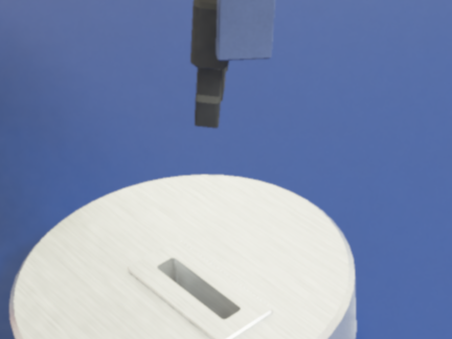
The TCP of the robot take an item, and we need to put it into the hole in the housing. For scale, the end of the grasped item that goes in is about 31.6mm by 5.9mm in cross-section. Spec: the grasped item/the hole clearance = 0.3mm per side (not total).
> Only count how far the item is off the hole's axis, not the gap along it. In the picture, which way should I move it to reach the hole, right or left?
left
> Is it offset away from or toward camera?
Away
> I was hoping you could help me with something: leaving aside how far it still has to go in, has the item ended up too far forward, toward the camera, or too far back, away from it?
back
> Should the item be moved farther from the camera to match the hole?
No
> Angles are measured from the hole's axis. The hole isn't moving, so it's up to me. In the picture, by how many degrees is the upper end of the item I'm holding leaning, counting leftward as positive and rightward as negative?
-8°
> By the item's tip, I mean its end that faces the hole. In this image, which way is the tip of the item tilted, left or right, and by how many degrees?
Left, 8 degrees
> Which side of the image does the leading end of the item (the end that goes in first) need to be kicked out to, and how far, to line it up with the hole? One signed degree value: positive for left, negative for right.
-8°
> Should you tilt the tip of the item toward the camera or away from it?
toward
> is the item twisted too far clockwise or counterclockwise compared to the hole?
clockwise
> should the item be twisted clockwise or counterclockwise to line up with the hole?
counterclockwise
